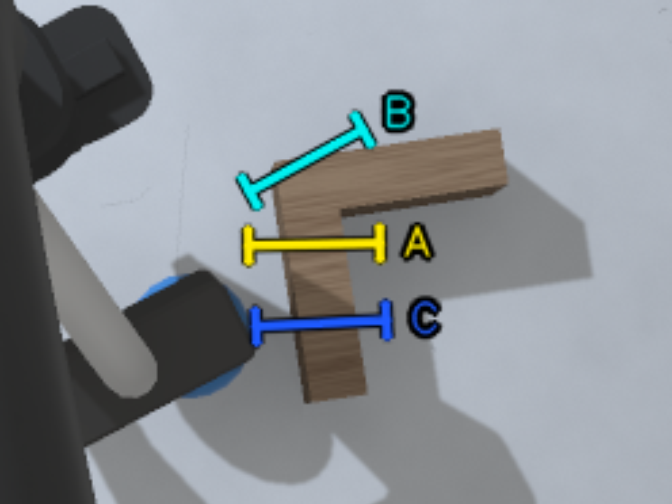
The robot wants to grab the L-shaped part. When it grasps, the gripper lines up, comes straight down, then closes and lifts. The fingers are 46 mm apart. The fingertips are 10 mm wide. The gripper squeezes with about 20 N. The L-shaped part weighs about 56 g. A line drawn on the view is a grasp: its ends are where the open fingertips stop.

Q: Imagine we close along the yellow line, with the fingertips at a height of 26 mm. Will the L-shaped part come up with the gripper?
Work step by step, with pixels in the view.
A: Open fingertips: [248, 245] and [379, 243]
Way in: clear.
The fingers overlap it by 7 mm from their tips.
Width at the pads: 20 mm
Once gripped, the pads press on it about 5° from head-on.
Weight: about 56 g
Center of mass: [356, 237], 17 mm horizontally from the middle of where it's gripped
The pads can hold that.
Answer: Yes
